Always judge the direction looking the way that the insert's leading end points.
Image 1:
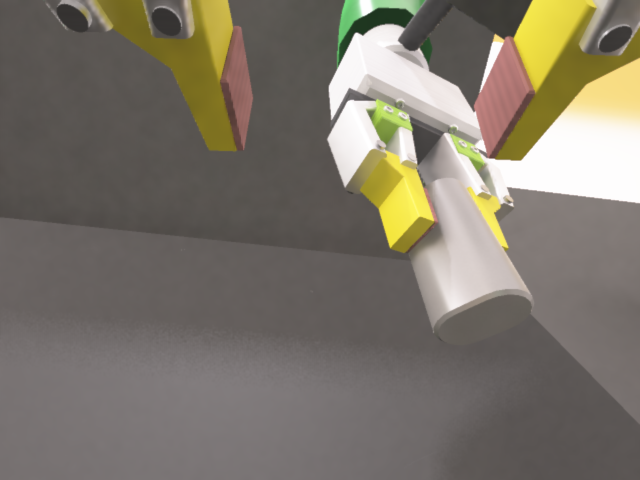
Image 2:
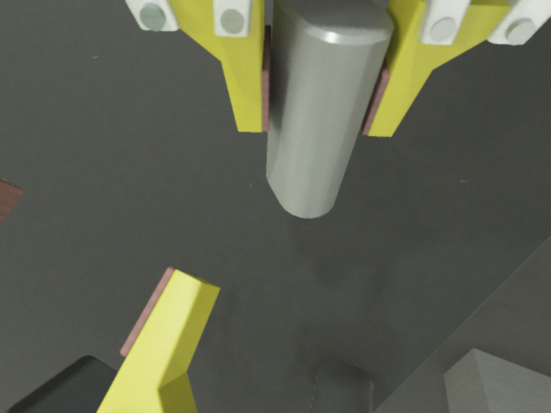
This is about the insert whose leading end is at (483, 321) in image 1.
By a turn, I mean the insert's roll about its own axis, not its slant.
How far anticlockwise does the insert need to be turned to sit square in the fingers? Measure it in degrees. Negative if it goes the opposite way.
-26
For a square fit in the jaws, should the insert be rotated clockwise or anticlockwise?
Clockwise
